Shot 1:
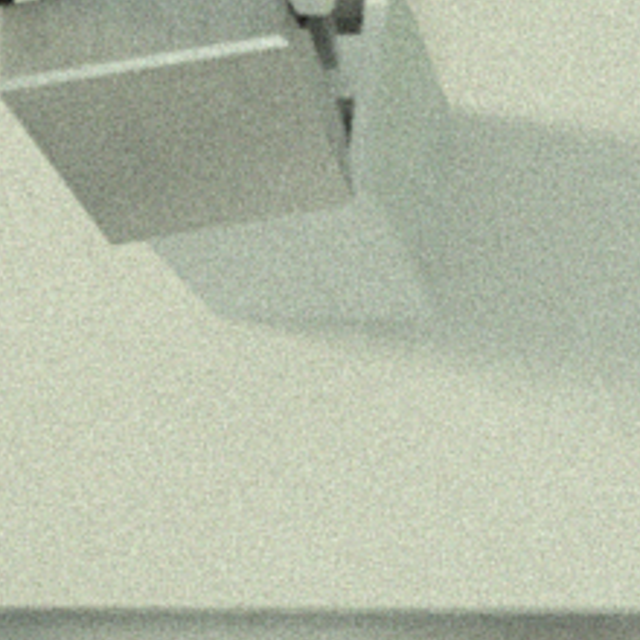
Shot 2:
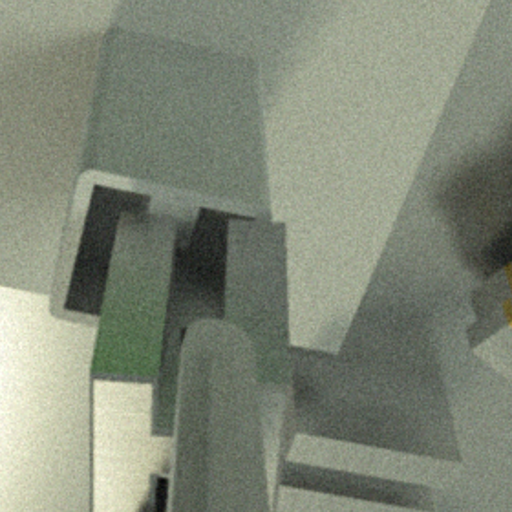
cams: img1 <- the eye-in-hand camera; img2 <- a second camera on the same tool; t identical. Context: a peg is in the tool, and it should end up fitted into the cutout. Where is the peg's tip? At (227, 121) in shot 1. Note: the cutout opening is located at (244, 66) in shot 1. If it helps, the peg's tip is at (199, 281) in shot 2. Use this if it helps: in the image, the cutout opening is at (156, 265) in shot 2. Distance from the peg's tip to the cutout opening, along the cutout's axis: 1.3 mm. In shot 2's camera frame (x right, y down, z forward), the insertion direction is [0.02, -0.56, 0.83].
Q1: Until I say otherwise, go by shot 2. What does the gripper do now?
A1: Tilt the peg's rear end 2° right and 3° away from the camera, pivoting on its tip. Twist it 12° clockwise, as seen from its rear end. Shift the peg 7.2 mm left and 2.2 mm toward the camera. Then push it straight in.
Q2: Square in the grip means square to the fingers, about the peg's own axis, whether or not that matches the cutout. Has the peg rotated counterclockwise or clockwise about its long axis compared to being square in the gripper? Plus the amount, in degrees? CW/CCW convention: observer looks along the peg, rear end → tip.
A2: 12° counterclockwise
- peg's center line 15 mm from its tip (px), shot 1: (198, 63)
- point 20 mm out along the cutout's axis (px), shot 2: (151, 345)
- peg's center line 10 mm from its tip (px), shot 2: (196, 318)
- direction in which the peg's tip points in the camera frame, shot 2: [0.05, -0.51, 0.86]
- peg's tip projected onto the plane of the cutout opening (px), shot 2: (199, 277)
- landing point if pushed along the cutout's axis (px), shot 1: (230, 125)
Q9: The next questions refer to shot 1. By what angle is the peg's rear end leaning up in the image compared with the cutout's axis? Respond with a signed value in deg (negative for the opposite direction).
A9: 3
